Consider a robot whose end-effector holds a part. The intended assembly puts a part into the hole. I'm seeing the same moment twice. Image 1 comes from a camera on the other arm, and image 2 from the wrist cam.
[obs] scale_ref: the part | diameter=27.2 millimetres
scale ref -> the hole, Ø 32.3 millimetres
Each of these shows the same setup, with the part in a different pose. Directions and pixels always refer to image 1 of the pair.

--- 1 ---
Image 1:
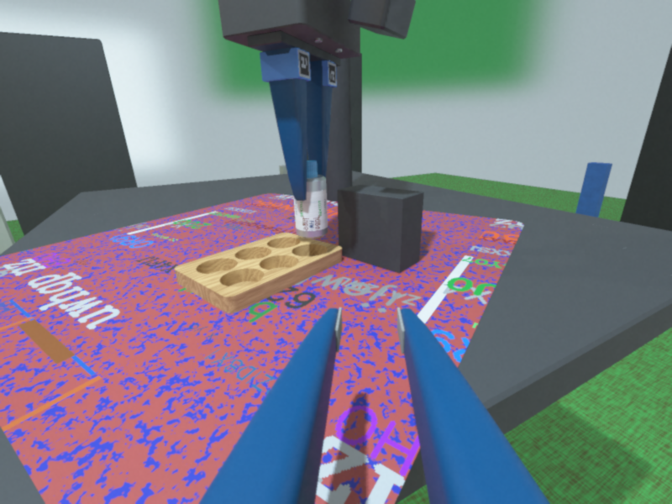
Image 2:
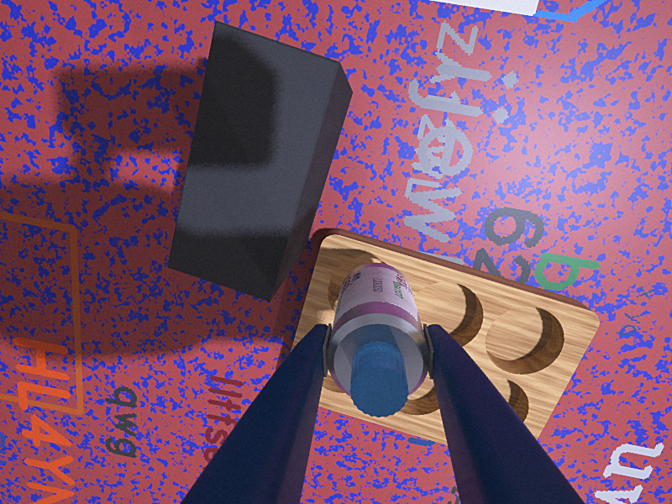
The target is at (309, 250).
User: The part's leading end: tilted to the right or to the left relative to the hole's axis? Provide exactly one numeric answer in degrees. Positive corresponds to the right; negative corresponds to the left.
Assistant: 0
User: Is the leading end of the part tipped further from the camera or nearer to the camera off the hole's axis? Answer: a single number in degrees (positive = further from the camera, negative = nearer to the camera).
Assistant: +1

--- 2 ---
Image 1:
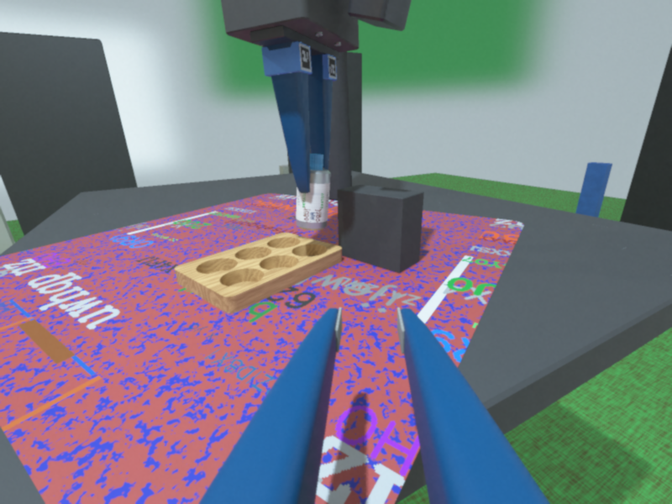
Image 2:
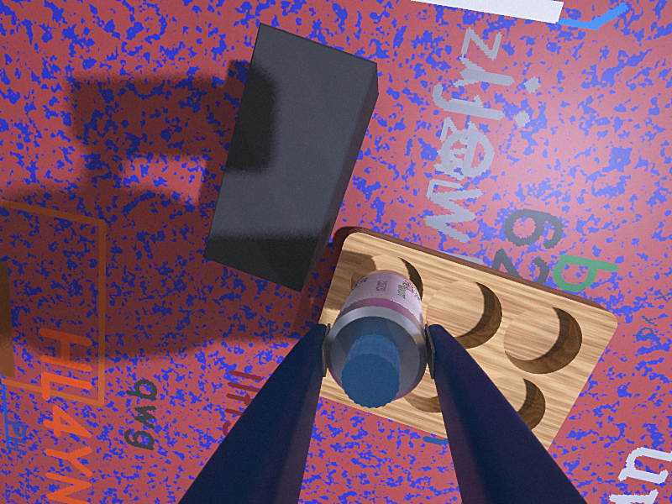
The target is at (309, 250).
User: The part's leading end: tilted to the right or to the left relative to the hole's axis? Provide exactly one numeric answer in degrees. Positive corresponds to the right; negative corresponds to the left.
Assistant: -6
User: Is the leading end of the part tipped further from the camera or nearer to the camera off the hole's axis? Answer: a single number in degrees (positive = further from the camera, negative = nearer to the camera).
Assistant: -1

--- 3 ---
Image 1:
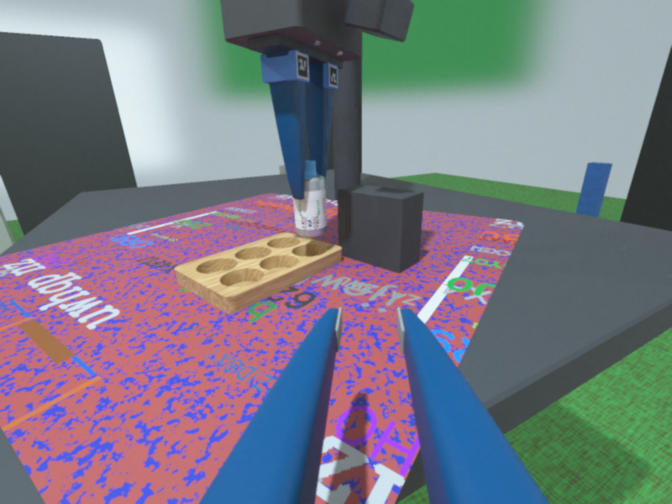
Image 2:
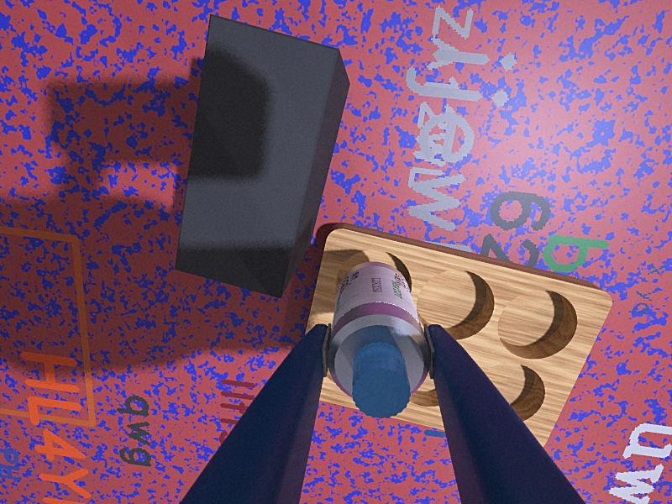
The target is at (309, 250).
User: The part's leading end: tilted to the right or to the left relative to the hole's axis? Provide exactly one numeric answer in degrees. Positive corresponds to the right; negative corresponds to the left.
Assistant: +1
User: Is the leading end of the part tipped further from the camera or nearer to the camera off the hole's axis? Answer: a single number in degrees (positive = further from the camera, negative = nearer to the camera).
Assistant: +1

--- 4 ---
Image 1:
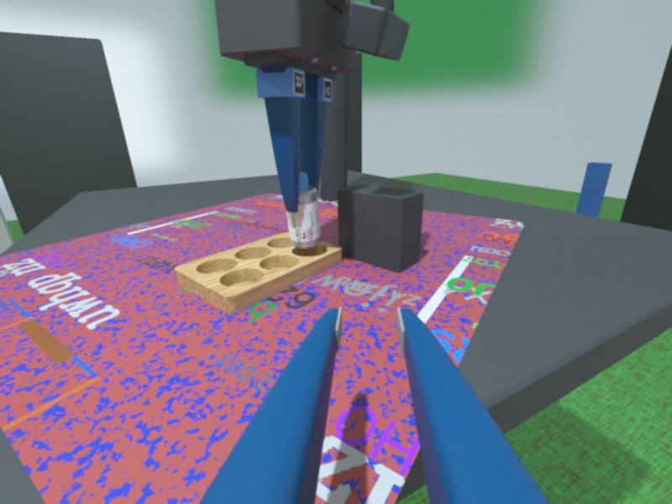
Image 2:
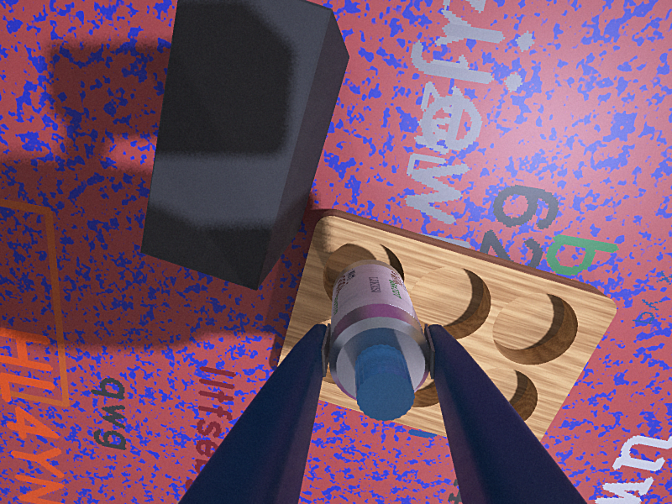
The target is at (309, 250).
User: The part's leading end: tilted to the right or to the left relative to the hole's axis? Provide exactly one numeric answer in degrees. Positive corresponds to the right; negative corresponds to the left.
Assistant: +2
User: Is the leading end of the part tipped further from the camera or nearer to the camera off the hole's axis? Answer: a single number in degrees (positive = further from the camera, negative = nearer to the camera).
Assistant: +4

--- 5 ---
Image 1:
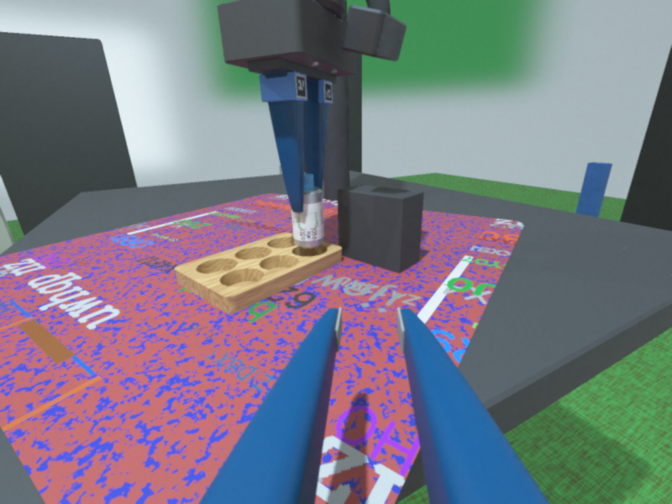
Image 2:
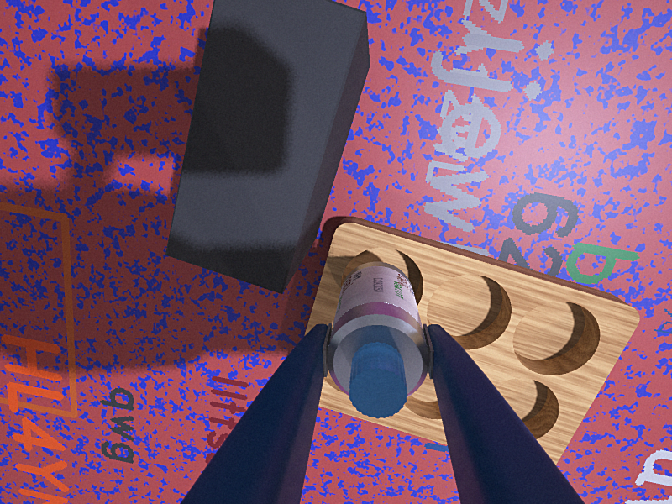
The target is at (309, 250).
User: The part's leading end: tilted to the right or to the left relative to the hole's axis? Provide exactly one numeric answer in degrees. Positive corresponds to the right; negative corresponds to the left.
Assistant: 0
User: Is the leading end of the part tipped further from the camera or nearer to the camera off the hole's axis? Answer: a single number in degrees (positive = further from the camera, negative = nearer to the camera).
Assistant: 0

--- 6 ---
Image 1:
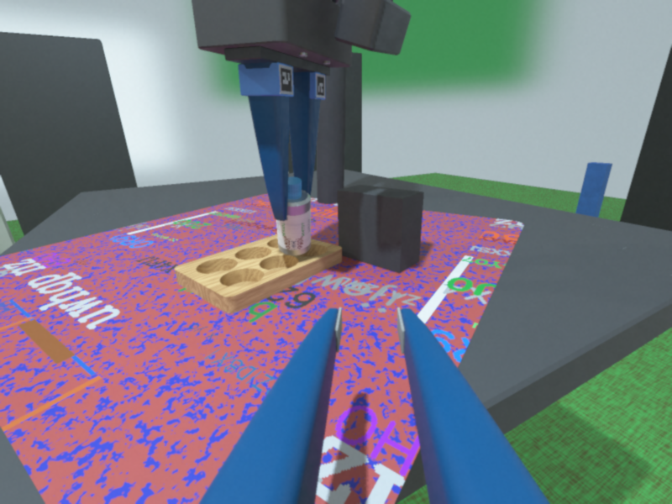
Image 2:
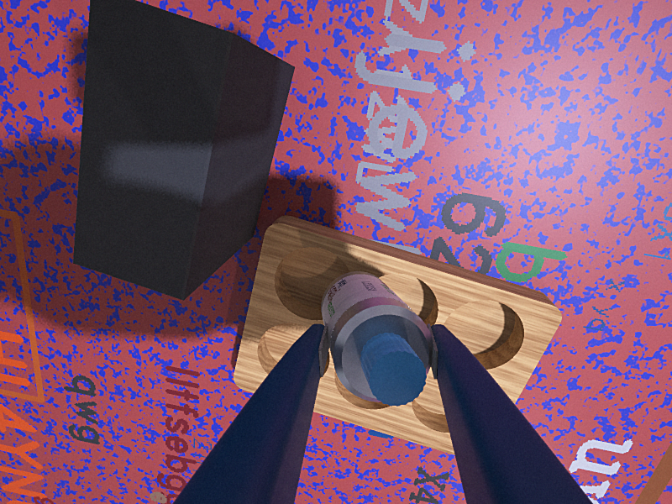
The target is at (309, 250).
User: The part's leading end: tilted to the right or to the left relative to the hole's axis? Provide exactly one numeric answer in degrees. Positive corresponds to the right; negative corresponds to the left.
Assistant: -2
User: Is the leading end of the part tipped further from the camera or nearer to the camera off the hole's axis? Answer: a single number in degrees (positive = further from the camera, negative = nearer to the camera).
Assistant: +17
